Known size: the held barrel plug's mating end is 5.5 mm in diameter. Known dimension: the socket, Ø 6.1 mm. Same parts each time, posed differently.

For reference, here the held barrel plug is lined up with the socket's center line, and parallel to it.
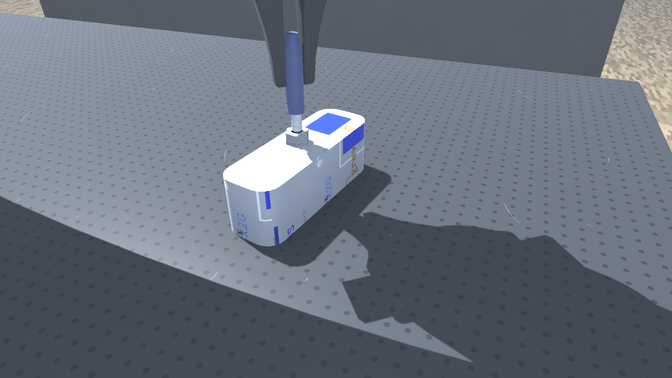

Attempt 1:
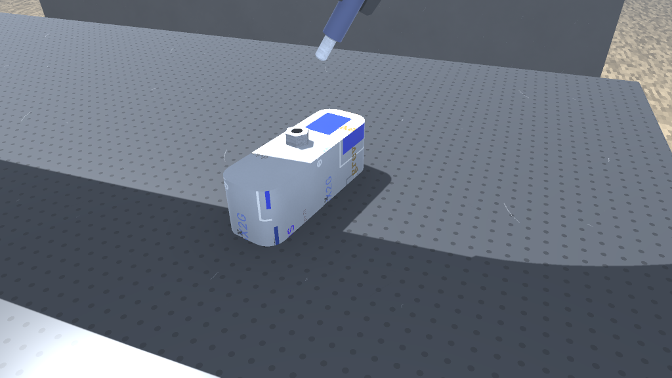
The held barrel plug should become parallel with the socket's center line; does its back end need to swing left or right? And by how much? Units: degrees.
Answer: left, 30 degrees

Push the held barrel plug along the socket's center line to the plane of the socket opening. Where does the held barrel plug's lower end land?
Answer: (321, 147)

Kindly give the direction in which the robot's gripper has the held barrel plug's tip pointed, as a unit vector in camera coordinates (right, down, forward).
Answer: [-0.49, 0.75, 0.44]

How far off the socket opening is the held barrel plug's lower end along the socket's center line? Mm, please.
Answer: 44.7 mm

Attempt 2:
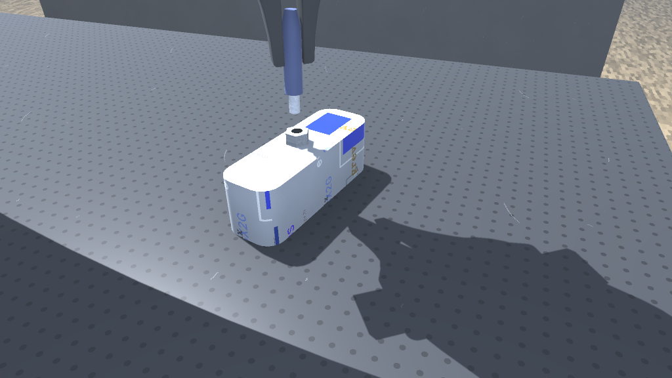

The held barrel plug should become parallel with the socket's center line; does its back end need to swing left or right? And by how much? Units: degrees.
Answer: left, 1 degree

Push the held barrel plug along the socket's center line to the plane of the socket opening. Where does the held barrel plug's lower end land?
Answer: (295, 132)

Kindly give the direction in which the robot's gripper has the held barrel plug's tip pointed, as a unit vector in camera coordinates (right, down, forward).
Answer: [0.00, 0.86, 0.51]

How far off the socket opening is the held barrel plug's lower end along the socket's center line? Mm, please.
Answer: 10.8 mm

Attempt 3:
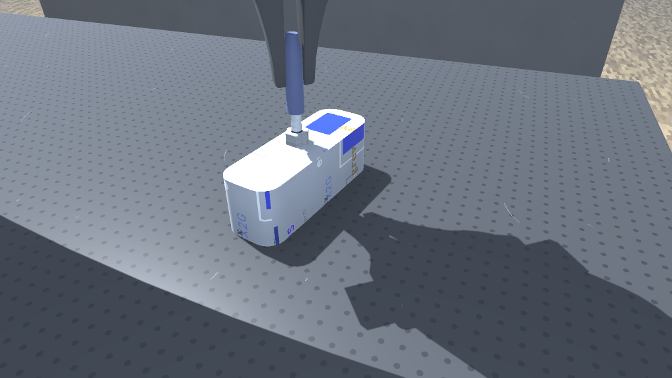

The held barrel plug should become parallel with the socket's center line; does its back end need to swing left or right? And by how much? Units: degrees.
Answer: 0 degrees

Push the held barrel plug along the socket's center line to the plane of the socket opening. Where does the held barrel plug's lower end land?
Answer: (296, 131)

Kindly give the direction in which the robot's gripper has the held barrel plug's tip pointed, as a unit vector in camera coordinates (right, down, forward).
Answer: [0.00, 0.84, 0.54]

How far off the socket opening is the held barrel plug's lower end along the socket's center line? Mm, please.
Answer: 0.2 mm

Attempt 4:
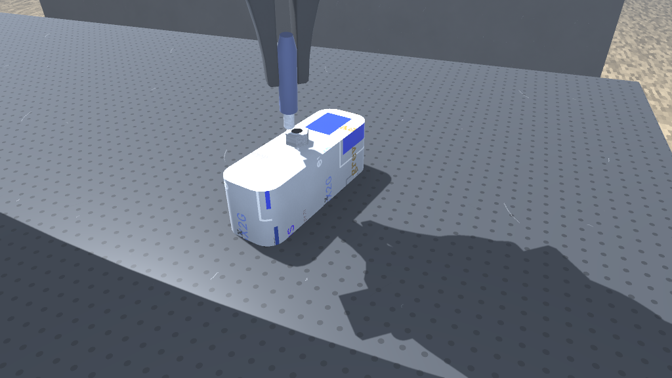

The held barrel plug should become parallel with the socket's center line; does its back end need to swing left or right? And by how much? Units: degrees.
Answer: left, 2 degrees

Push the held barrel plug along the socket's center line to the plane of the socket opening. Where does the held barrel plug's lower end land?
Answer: (289, 132)

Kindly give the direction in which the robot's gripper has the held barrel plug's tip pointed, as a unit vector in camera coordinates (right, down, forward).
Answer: [-0.04, 0.74, 0.68]

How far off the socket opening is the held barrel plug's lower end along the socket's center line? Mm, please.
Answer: 2.9 mm

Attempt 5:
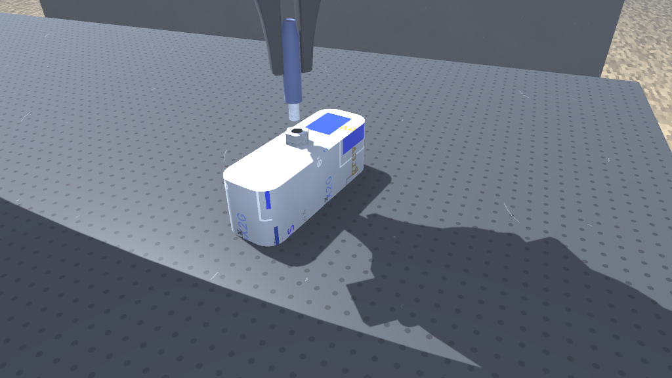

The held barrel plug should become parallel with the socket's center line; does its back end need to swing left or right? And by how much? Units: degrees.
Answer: 0 degrees

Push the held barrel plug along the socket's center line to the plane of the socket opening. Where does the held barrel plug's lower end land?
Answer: (295, 130)

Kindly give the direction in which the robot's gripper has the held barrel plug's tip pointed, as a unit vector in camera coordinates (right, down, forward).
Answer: [0.01, 0.84, 0.54]

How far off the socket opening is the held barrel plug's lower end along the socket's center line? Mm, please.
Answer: 5.7 mm

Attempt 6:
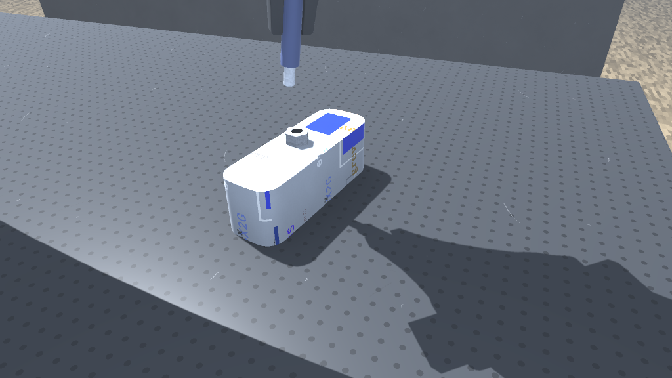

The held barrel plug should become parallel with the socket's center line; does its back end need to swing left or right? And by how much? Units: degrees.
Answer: left, 6 degrees

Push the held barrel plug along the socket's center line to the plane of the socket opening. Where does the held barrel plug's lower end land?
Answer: (292, 132)

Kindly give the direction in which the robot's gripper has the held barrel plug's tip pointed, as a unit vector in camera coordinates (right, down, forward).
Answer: [-0.10, 0.81, 0.58]

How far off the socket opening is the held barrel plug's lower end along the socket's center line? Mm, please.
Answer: 25.8 mm

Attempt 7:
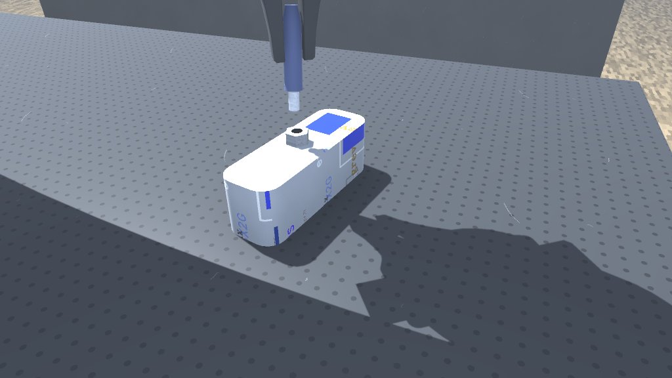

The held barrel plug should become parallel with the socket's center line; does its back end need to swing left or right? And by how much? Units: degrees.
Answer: left, 2 degrees

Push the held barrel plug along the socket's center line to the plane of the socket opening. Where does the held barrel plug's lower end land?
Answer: (295, 132)

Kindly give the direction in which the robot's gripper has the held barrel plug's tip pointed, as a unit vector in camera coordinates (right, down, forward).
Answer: [-0.01, 0.91, 0.40]

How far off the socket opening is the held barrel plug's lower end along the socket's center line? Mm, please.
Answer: 12.1 mm
